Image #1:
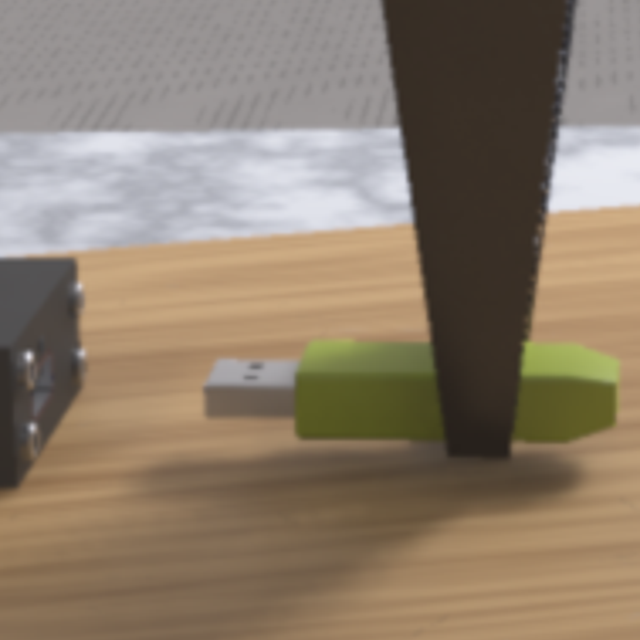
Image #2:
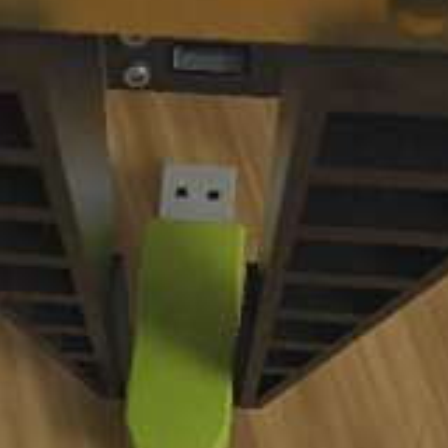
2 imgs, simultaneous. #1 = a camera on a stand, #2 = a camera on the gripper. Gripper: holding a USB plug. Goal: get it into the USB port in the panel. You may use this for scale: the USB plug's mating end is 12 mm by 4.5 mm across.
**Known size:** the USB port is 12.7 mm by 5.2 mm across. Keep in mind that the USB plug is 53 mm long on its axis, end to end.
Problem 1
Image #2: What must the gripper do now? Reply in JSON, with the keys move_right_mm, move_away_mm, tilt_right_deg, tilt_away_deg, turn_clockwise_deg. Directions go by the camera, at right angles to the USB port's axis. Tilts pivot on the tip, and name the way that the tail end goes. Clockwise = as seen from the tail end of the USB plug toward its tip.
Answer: {"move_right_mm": -0.1, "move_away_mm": -0.2, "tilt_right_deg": 0, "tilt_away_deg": 0, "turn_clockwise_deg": 0}
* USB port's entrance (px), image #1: (42, 385)
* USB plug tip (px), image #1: (210, 388)
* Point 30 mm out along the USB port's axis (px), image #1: (267, 387)
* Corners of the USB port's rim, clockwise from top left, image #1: (50, 353), (52, 390), (33, 418), (31, 379)
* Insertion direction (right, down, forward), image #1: [-0.98, -0.04, 0.17]
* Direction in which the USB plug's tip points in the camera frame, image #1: [-0.98, -0.04, 0.17]
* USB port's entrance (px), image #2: (209, 59)
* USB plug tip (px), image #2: (199, 172)
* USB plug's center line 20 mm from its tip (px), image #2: (190, 279)
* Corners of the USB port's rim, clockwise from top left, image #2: (173, 45), (247, 49), (245, 72), (173, 68)
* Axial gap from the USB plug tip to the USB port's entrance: 22.5 mm
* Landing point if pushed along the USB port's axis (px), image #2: (210, 60)
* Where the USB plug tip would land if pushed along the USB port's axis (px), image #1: (42, 386)
